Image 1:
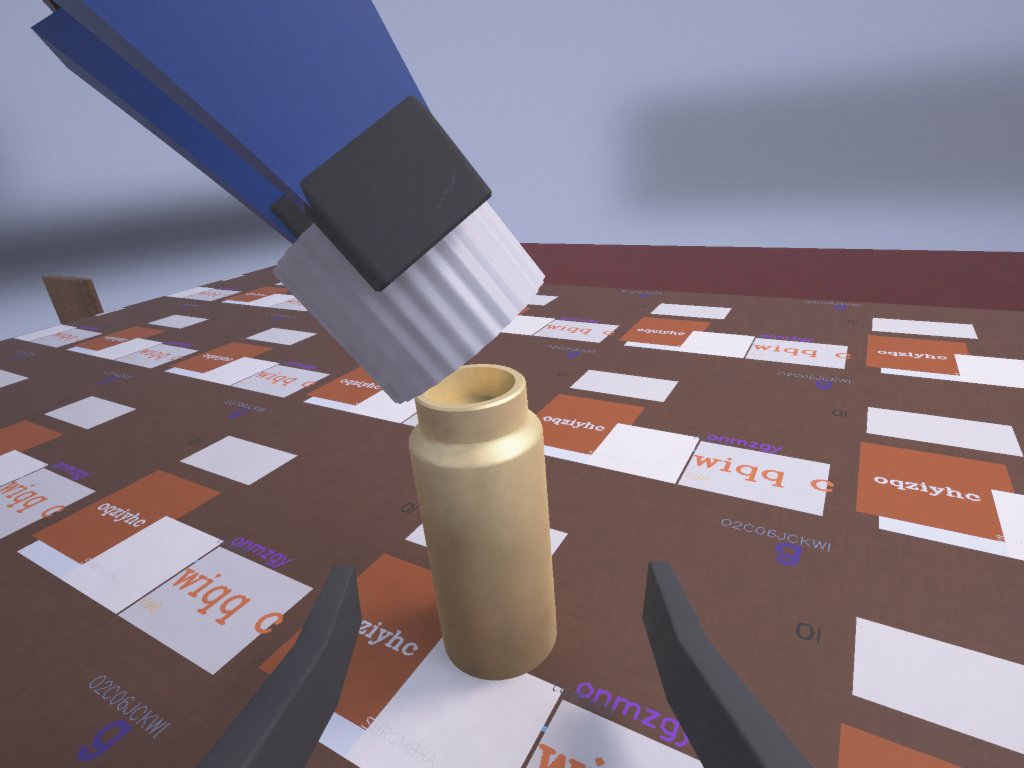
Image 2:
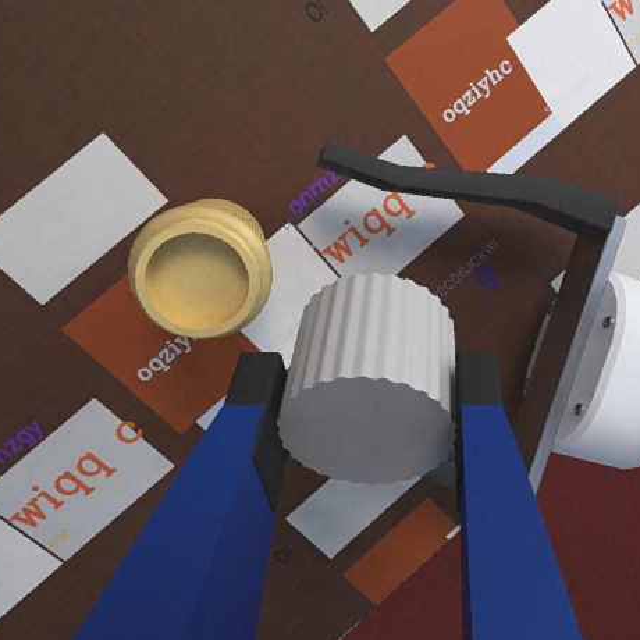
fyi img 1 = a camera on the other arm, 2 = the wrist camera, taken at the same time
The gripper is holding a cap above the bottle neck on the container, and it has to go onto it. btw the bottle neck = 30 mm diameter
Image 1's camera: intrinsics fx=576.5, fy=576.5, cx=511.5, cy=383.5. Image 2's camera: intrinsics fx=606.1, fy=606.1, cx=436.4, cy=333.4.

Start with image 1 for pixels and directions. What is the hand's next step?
Tilt the cap's back end 34 degrees to the right and 8 degrees toward the viewer, pivoting on its leading end. Move the cap 0.9 mm to the left and 41.5 mm away from the viewer. Then guide it straight on.
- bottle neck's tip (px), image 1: (469, 384)
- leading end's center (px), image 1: (468, 336)
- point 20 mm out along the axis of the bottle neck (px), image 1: (460, 312)
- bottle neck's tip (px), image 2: (198, 281)
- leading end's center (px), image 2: (378, 332)
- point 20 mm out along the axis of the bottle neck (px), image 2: (190, 295)
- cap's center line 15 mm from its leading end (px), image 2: (373, 381)
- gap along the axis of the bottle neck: 27.1 mm
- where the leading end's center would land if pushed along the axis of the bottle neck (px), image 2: (358, 310)
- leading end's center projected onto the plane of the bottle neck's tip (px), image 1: (483, 464)
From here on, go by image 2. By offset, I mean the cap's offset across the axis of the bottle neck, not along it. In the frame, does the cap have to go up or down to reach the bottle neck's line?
It has to go up in the frame.
